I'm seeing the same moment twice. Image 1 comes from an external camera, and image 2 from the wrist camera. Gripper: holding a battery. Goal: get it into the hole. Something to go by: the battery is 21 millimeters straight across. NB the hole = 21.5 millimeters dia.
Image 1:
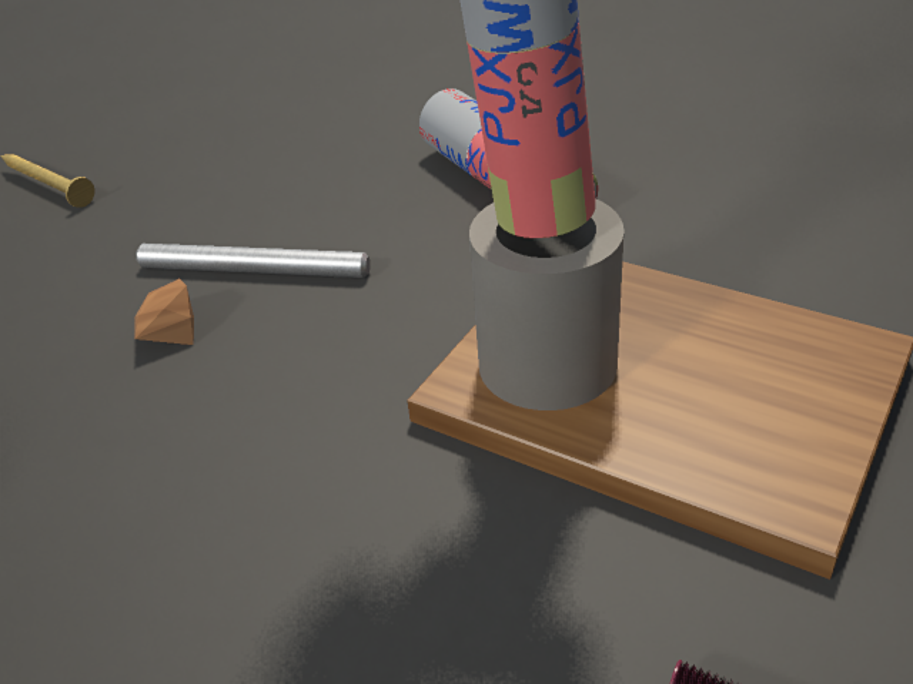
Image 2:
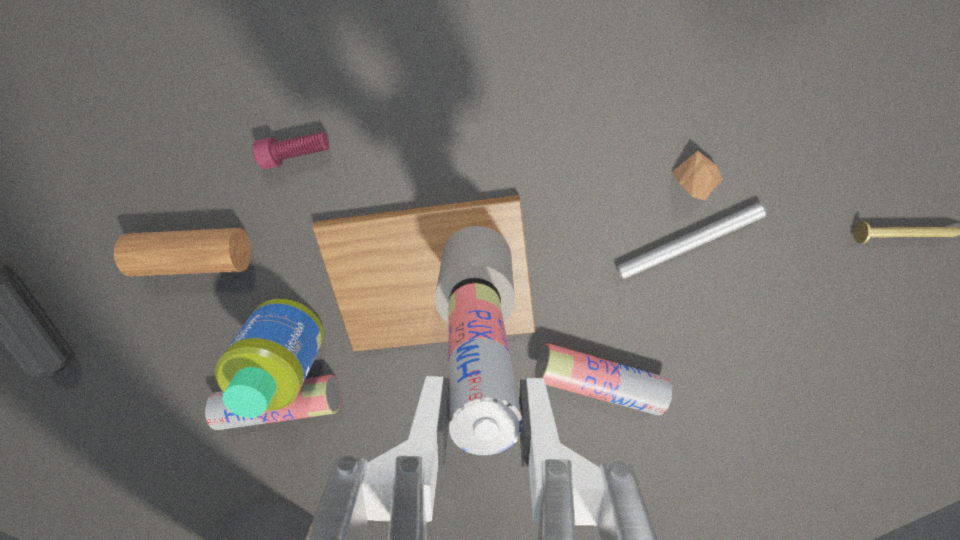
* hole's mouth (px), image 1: (545, 229)
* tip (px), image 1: (545, 211)
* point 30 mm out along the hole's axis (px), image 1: (544, 98)
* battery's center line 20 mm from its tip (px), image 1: (534, 125)
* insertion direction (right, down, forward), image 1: [0.07, 0.77, 0.63]
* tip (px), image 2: (474, 306)
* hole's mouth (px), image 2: (474, 300)
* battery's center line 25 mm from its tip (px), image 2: (477, 340)
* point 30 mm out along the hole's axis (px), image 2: (472, 344)
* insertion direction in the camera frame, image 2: [0.02, -0.49, 0.87]
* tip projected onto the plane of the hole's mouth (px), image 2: (474, 300)
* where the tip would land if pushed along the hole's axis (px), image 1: (546, 229)

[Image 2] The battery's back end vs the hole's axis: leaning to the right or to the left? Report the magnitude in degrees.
4 degrees right

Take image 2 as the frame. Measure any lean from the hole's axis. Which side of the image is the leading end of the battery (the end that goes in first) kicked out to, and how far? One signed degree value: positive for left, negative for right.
4°

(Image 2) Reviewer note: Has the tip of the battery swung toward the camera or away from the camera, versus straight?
The tip has swung 4° away from the camera.
